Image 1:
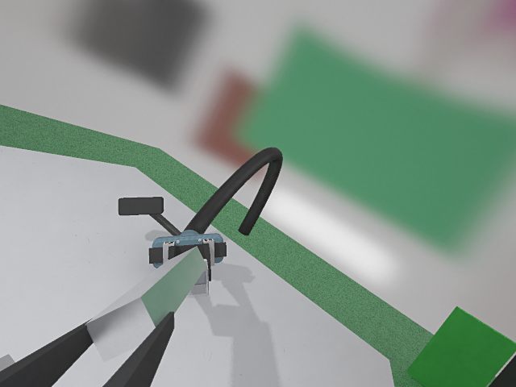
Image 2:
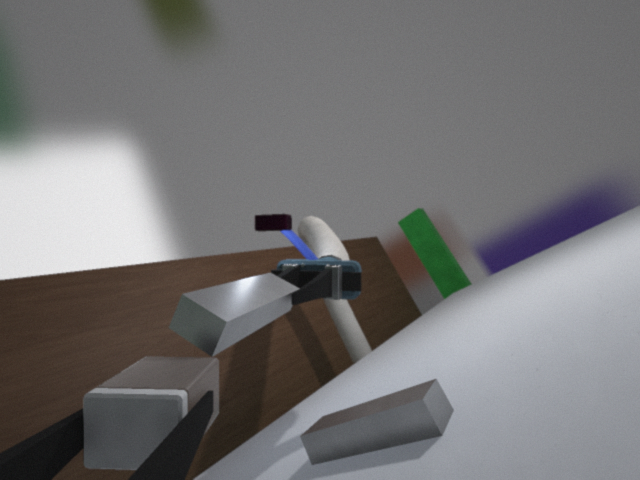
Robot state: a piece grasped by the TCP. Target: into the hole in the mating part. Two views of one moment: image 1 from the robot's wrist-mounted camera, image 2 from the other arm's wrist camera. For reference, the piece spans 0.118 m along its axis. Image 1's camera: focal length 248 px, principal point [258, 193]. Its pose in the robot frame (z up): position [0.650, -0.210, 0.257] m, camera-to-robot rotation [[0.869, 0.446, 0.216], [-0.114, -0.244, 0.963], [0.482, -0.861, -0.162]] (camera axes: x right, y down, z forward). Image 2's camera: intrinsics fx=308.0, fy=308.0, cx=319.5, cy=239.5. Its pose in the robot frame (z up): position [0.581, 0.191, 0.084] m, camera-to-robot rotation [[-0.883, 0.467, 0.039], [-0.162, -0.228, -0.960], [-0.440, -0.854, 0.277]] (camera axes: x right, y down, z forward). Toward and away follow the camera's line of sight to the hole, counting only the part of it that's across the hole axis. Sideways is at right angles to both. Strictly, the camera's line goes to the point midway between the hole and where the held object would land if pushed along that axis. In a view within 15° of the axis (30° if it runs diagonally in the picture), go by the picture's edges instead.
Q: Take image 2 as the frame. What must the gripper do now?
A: Swing the piece's tail end 8° up in the image and 11° away from the camera, pivoting on its leading end. Turn it 25° clockwise, as seen from its tail end. Shift the piece 20.7 mm down in the image and 17.7 mm away from the camera. Then guide it straight in.
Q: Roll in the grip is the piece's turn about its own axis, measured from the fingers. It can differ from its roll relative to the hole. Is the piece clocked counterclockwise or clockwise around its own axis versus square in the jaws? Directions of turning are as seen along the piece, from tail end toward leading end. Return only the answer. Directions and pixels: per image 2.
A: counterclockwise
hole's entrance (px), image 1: [189, 284]
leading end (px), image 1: [187, 263]
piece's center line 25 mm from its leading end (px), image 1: [179, 271]
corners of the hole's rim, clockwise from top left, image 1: [172, 274], [205, 271], [206, 293], [172, 297]
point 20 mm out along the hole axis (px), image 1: [188, 291]
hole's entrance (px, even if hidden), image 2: [180, 385]
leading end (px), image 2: [196, 324]
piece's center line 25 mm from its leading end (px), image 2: [222, 314]
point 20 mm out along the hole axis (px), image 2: [197, 369]
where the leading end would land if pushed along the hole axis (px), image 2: [182, 333]
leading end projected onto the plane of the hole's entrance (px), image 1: [187, 258]
